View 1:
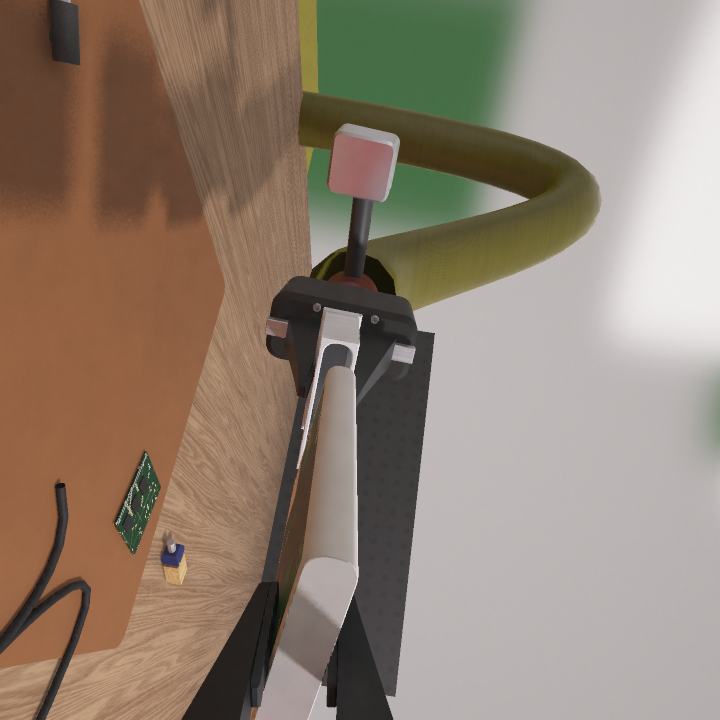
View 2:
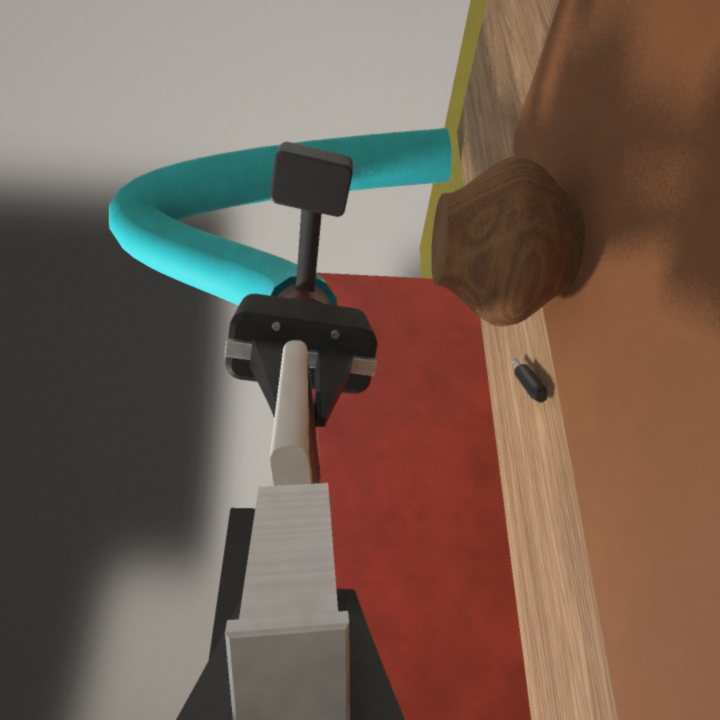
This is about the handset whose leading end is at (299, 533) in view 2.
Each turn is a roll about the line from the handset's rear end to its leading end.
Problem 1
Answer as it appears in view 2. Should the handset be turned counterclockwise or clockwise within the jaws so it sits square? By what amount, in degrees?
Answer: Clockwise, 15°
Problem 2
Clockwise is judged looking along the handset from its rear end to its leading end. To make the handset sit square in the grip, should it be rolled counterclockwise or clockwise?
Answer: Counterclockwise
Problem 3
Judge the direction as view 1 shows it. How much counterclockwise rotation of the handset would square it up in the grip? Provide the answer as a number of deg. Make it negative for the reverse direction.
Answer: 15
